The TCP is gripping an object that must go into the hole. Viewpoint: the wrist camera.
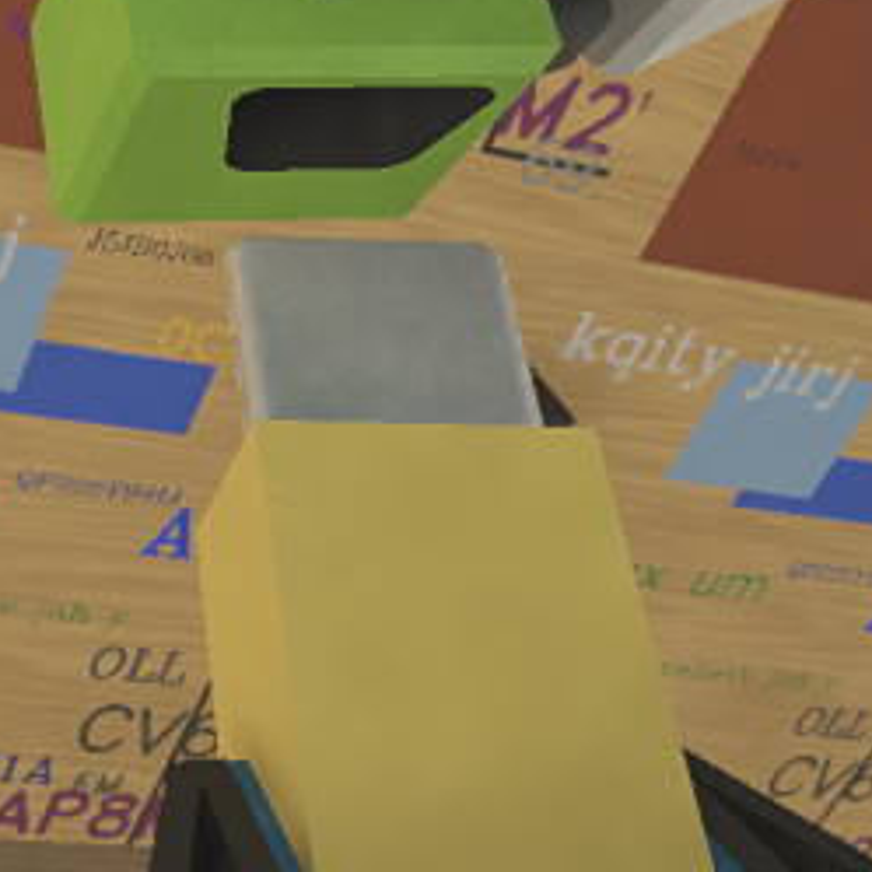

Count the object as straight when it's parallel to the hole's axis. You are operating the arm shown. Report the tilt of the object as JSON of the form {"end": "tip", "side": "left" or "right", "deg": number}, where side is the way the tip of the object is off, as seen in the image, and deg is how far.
{"end": "tip", "side": "right", "deg": 3}
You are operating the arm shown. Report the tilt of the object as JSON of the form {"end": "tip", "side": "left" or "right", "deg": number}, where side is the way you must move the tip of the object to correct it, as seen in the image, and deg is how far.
{"end": "tip", "side": "left", "deg": 3}
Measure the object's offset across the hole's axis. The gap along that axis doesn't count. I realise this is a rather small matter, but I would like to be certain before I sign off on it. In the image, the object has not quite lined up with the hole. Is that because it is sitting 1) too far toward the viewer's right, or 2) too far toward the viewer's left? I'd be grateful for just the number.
2
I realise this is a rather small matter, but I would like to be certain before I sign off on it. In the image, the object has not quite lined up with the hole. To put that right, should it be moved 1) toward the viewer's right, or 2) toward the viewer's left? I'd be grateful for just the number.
1
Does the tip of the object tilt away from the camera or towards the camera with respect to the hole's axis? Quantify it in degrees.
Away, 7°
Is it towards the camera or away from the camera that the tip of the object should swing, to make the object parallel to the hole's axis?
Towards
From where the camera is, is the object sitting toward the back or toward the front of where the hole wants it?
front
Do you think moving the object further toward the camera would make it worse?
Yes
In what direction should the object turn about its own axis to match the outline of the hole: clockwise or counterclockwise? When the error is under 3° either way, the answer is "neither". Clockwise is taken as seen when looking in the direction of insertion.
Clockwise
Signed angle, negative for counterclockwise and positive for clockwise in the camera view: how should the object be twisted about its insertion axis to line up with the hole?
5°
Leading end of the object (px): [342, 278]
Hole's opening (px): [342, 130]
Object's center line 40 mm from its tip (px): [441, 836]
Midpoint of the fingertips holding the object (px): [426, 843]
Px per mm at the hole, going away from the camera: 4.8
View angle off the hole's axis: 65°
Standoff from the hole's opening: 14.8 mm
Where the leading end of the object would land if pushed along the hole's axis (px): [305, 116]
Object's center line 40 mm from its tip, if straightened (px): [473, 841]
